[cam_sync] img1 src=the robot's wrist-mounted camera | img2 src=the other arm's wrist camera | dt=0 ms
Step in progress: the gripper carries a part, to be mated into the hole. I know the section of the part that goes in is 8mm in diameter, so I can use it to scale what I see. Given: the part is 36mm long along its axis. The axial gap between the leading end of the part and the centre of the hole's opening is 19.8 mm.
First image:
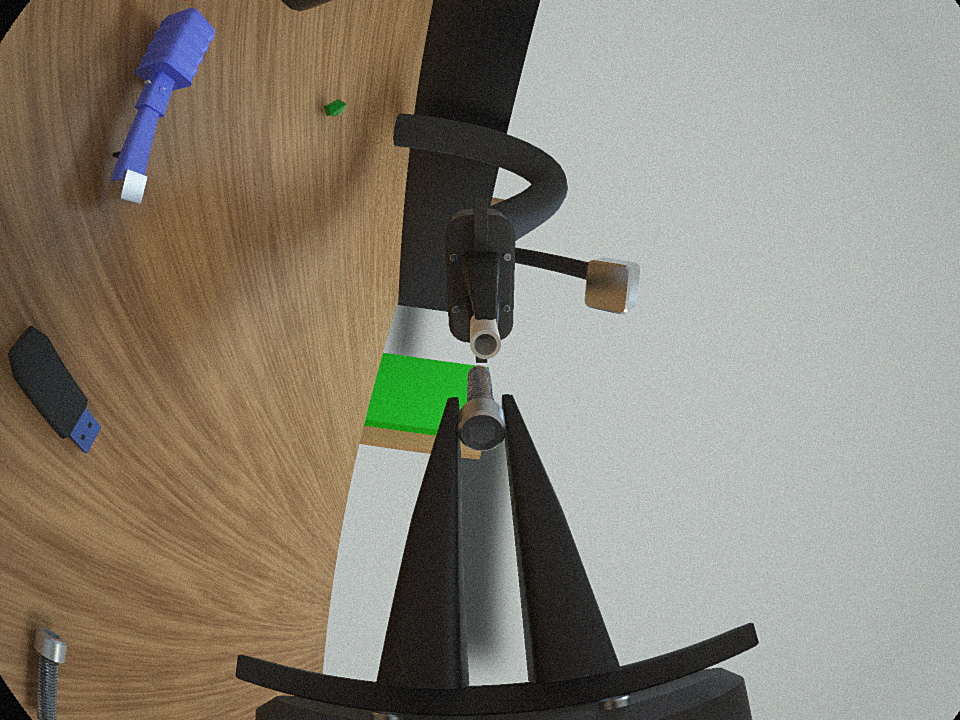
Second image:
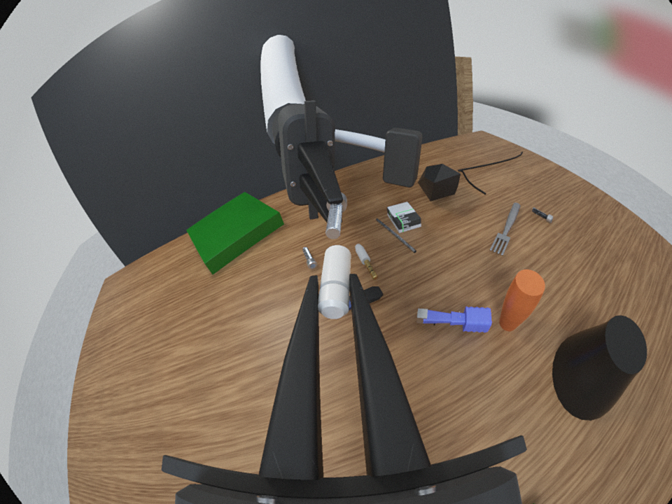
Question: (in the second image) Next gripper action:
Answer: Shift the part 3.7 mm right and 3.5 mm toward the camera. Then push it straight in.
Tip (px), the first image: (478, 375)
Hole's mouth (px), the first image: (485, 344)
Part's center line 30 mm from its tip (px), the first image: (481, 421)
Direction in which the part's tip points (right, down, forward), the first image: [-0.06, -0.37, 0.93]
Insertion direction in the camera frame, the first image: [-0.06, -0.37, 0.93]
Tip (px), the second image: (332, 233)
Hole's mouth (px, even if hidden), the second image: (337, 255)
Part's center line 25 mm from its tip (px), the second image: (336, 208)
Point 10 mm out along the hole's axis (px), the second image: (339, 241)
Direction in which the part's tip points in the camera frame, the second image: [-0.04, 0.66, -0.75]
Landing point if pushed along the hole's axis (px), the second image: (329, 259)
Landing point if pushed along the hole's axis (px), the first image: (477, 354)
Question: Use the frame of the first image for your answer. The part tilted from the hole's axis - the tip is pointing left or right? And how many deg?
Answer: 0°
